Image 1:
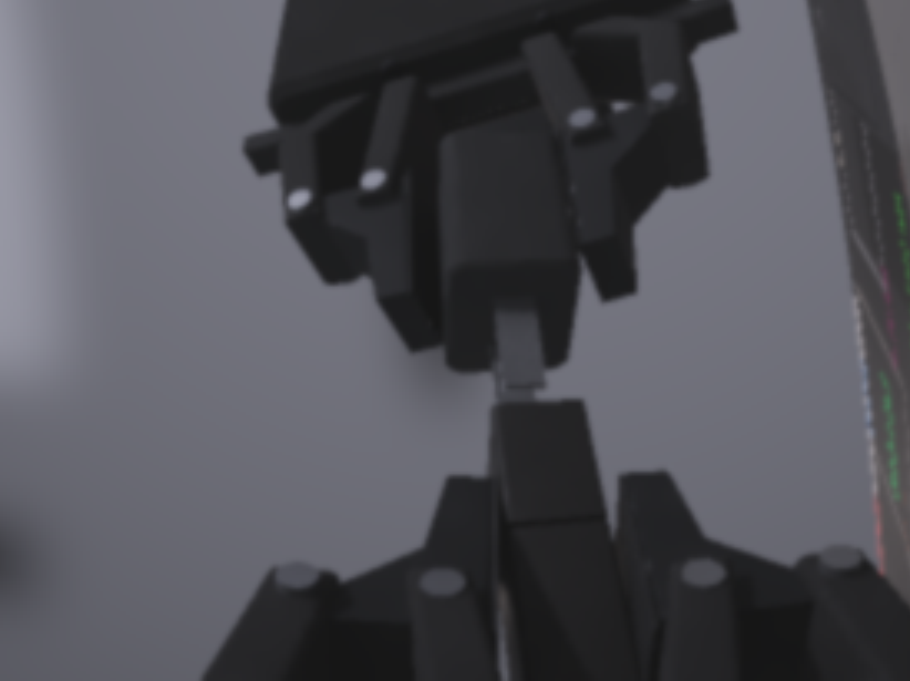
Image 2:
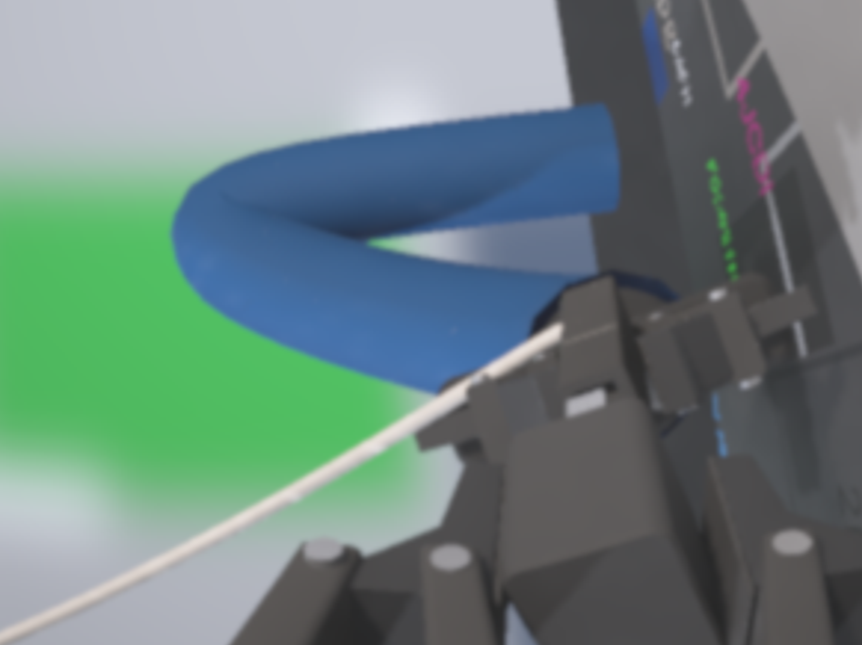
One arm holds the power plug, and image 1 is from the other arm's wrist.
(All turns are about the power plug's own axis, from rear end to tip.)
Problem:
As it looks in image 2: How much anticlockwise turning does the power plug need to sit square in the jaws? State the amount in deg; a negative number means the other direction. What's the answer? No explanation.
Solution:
-21
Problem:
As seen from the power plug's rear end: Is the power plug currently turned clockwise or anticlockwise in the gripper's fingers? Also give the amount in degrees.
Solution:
anticlockwise, 21°
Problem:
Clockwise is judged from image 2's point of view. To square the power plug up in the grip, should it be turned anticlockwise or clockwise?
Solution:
clockwise
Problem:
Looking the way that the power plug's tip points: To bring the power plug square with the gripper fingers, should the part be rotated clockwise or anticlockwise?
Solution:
clockwise
